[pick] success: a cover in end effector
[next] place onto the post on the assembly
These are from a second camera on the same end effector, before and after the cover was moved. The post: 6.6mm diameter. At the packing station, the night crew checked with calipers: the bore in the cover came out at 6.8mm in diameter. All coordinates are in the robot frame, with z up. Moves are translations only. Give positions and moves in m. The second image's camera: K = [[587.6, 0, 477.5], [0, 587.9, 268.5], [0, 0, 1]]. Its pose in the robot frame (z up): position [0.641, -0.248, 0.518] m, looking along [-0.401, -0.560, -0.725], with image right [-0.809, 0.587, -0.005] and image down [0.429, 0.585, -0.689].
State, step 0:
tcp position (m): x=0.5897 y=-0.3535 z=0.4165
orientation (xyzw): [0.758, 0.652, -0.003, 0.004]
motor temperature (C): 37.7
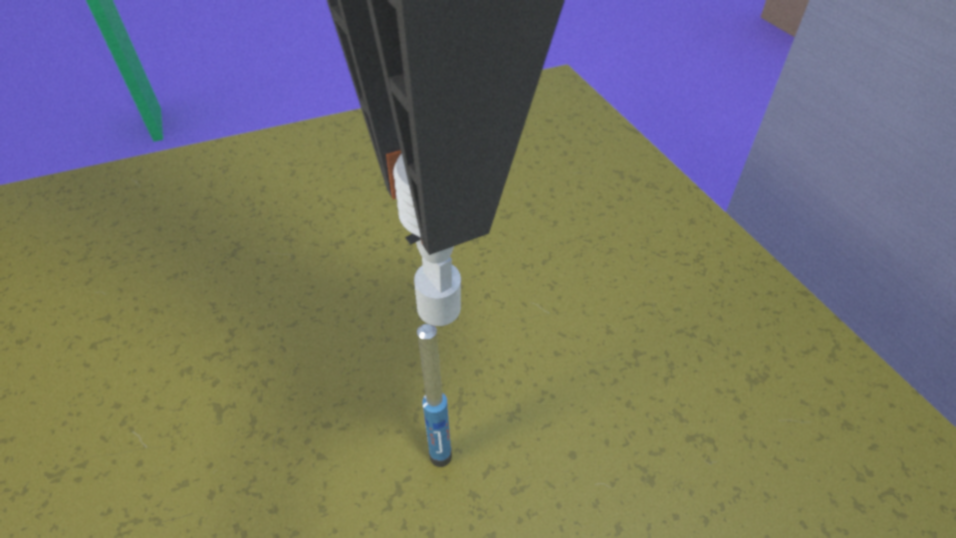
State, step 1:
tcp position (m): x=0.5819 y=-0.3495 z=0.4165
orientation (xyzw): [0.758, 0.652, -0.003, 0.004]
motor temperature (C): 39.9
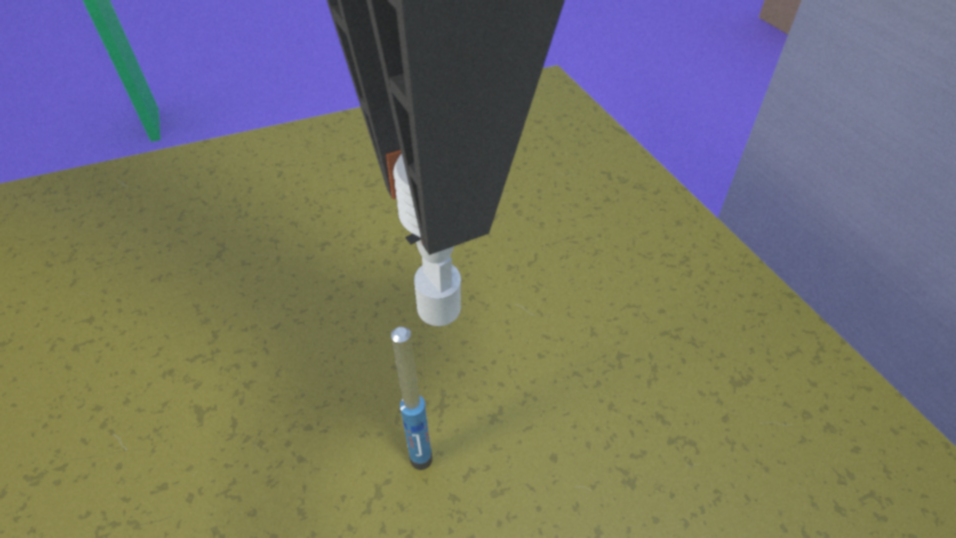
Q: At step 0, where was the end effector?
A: x=0.5897 y=-0.3535 z=0.4165
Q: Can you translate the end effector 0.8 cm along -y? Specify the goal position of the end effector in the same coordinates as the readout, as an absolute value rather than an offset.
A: x=0.5819 y=-0.3575 z=0.4165
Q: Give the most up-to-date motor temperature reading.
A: 39.9 C
